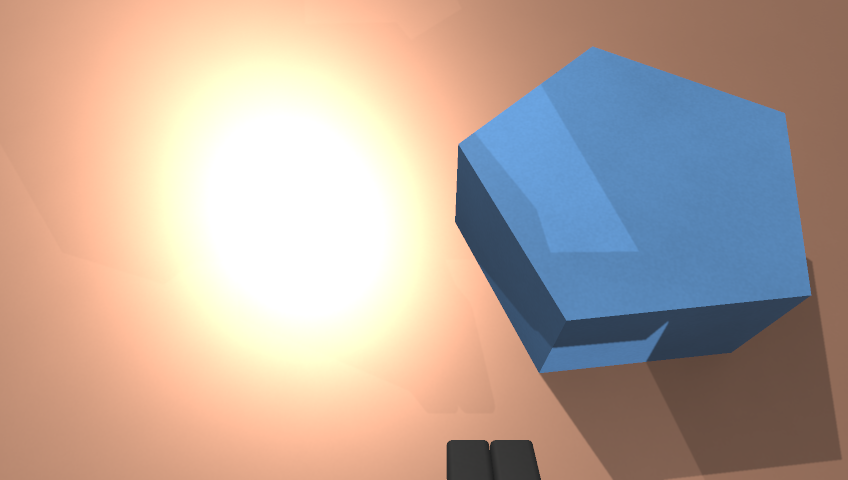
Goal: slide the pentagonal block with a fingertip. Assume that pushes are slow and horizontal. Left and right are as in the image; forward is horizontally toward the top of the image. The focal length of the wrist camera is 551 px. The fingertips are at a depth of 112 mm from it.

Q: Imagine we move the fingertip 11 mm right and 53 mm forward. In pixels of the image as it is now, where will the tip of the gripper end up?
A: (520, 241)

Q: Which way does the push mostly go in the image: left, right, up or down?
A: up

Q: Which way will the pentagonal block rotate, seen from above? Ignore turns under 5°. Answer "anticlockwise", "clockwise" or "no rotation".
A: clockwise

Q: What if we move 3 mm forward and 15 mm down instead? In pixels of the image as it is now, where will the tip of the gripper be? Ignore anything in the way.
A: (483, 461)
